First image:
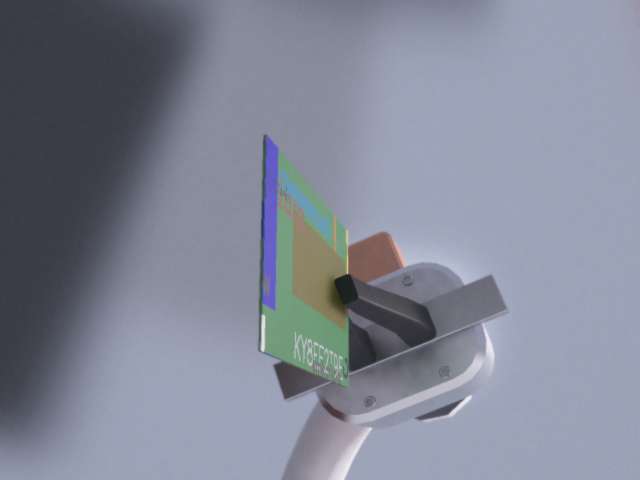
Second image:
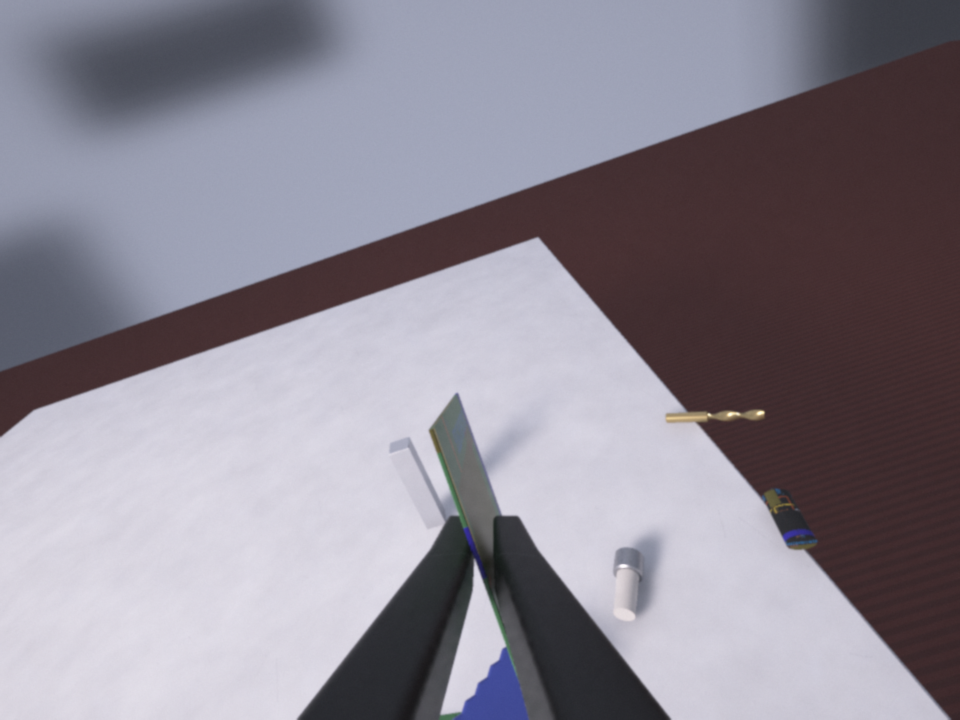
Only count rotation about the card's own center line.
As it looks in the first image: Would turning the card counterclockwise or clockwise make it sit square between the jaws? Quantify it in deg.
Counterclockwise, 19.7°
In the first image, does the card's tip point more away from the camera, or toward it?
Toward
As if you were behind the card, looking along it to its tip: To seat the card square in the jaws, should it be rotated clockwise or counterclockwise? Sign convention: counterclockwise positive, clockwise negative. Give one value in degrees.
-19.7
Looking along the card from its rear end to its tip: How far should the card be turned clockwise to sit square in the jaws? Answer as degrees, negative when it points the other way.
+19.7
